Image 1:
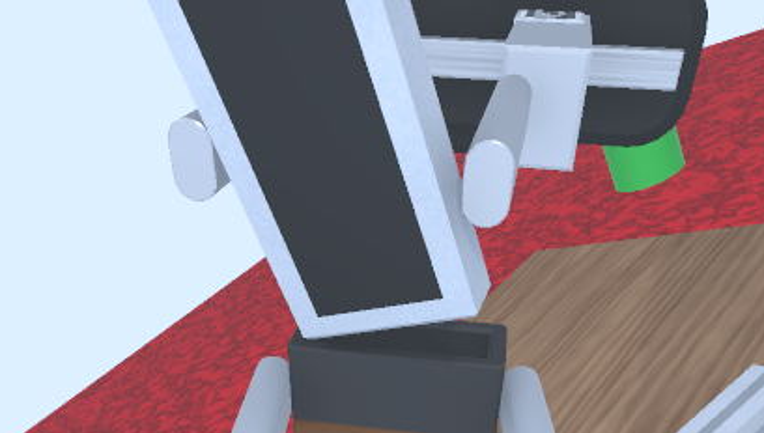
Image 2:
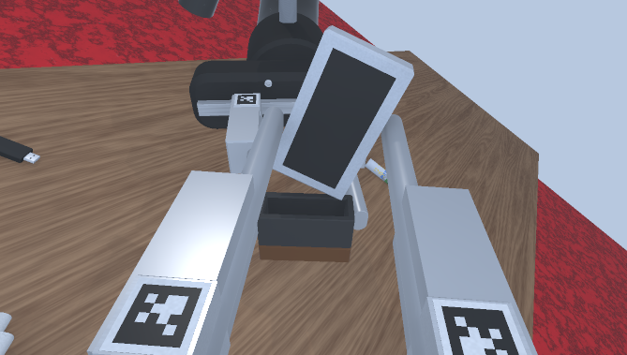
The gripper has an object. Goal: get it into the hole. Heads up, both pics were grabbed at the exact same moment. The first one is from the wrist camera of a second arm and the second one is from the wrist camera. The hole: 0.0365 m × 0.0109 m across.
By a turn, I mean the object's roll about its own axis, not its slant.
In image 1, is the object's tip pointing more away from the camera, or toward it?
away
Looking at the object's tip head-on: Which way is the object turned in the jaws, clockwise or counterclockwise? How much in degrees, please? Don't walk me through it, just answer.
8° counterclockwise
